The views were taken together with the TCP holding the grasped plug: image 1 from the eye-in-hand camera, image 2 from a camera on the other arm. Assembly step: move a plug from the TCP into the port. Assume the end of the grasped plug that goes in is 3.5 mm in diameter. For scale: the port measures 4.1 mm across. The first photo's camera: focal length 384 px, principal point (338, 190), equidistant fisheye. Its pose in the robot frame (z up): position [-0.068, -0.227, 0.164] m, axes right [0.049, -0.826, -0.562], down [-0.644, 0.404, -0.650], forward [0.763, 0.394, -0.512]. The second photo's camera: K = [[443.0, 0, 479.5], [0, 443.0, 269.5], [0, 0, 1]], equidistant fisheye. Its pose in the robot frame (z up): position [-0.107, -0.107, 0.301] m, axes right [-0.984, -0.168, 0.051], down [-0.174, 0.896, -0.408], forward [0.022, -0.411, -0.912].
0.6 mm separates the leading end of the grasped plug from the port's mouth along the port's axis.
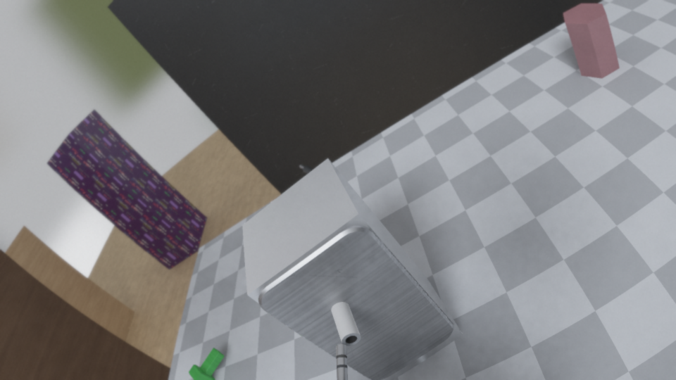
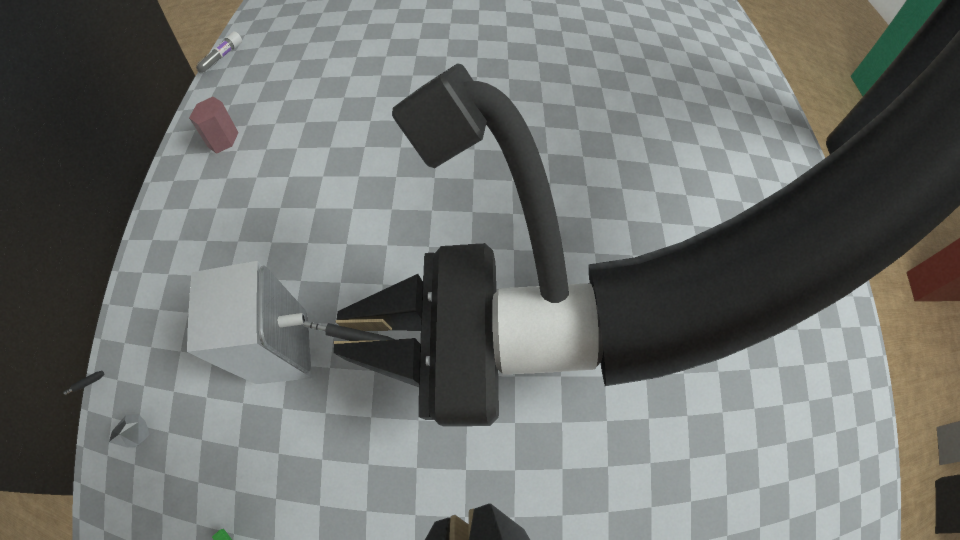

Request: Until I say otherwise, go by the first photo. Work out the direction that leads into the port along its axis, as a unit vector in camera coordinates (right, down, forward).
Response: [-0.24, -0.46, 0.85]

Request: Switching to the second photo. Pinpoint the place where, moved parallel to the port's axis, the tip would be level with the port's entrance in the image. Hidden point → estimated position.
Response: (303, 323)

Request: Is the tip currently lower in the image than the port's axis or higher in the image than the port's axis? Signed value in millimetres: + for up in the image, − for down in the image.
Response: -2.9

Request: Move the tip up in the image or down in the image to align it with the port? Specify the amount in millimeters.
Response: 2.9 mm up

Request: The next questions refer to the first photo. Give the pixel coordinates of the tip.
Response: (341, 344)

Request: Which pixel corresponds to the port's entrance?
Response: (351, 339)

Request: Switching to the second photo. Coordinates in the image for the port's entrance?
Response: (303, 318)

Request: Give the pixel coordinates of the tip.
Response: (304, 323)

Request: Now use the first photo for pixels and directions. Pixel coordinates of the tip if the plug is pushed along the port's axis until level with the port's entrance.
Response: (340, 343)

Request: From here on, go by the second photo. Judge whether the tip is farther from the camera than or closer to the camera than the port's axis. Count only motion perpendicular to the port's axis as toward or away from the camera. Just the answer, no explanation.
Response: closer

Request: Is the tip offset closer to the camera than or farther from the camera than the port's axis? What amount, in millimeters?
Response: 2.4 mm closer

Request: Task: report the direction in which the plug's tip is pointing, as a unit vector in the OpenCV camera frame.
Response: [-0.98, -0.20, -0.08]

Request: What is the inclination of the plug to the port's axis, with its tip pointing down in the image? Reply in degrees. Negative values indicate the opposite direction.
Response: -20

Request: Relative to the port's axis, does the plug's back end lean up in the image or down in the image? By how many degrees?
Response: 20° down

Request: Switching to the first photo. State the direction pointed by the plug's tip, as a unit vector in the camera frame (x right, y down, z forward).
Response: [-0.02, -0.71, 0.71]

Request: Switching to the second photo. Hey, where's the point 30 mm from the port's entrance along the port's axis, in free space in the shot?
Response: (353, 311)

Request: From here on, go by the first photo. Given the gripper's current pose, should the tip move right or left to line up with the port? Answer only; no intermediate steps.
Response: right
